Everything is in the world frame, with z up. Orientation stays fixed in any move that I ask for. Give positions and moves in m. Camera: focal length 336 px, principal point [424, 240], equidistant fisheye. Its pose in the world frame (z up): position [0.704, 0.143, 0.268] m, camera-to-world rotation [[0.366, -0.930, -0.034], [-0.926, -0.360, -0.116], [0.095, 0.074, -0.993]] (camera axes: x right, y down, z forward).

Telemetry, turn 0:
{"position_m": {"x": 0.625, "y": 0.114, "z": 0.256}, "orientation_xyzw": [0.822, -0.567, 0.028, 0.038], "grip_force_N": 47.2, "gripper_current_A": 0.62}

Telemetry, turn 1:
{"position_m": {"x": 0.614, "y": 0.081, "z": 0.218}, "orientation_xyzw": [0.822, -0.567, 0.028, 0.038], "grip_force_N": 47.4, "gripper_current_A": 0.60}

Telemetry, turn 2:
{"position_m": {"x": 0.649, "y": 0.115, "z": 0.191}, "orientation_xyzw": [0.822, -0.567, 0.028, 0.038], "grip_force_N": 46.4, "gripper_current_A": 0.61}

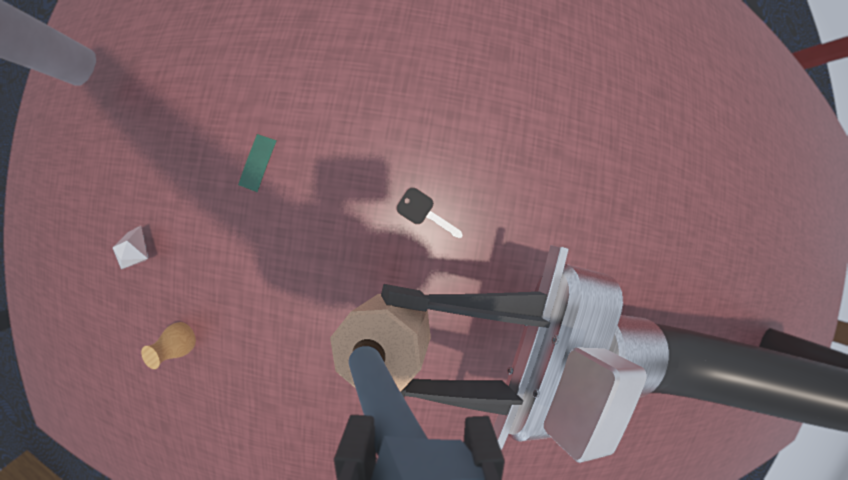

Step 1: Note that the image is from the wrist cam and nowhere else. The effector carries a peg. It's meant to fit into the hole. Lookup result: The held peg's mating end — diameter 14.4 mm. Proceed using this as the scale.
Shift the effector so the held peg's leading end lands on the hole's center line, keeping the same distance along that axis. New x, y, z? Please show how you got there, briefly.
Now at {"x": 0.649, "y": 0.115, "z": 0.191}
Move by {"x": 0.002, "y": -0.001, "z": 0.000}
x: 0.649 + 0.002 = 0.651
y: 0.115 - 0.001 = 0.114
z: 0.191 + 0.000 = 0.191
Final answer: {"x": 0.651, "y": 0.114, "z": 0.191}

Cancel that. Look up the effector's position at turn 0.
{"x": 0.625, "y": 0.114, "z": 0.256}
